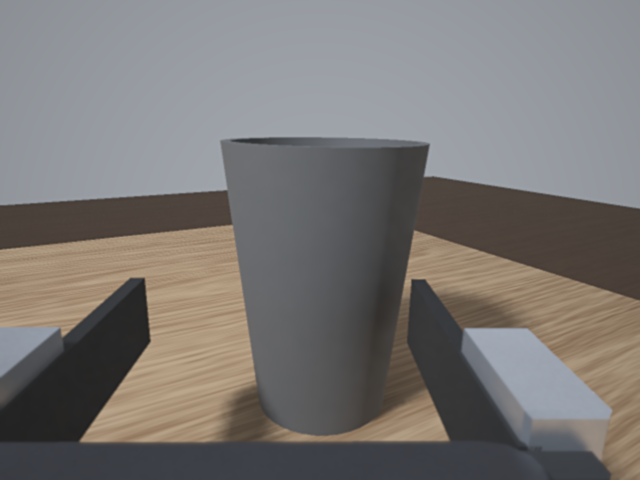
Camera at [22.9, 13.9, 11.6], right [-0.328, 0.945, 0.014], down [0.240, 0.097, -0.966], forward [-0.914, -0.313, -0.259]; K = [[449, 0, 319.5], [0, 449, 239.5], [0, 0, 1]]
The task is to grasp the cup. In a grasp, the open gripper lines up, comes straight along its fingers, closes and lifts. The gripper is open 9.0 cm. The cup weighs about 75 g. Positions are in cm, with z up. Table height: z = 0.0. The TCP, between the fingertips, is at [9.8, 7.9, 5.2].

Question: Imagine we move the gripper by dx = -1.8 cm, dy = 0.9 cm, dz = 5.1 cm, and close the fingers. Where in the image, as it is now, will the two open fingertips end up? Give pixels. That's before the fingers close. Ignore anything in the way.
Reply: [192, 157] and [450, 160]

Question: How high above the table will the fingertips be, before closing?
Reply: 10.3 cm

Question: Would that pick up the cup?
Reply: Yes
